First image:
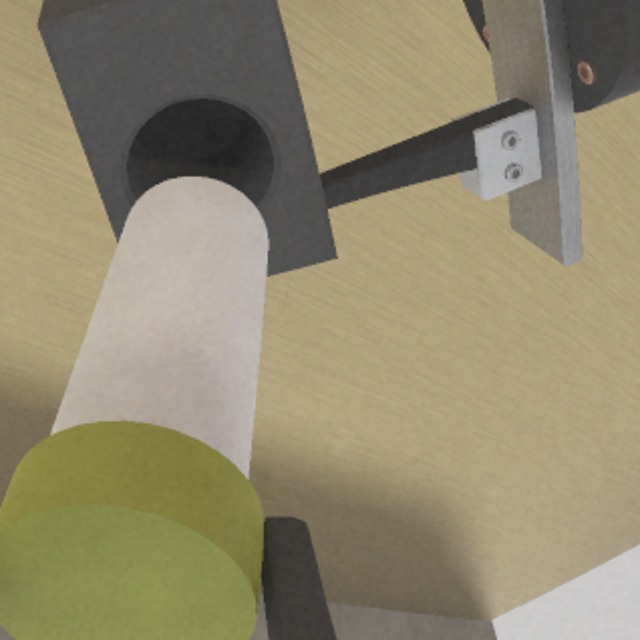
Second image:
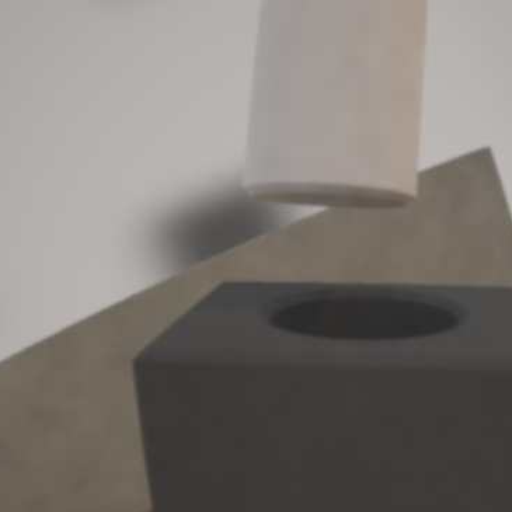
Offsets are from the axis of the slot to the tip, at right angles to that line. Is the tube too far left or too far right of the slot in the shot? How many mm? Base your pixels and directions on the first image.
Left, 3 mm
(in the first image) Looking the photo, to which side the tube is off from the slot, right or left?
Left
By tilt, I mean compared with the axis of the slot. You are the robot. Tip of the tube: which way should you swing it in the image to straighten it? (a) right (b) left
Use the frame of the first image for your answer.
b
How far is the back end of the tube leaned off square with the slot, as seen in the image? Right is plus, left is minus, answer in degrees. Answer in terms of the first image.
-10°
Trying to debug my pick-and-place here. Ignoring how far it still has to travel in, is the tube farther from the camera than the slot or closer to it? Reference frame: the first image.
Farther
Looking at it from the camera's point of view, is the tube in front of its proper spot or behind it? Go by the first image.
behind
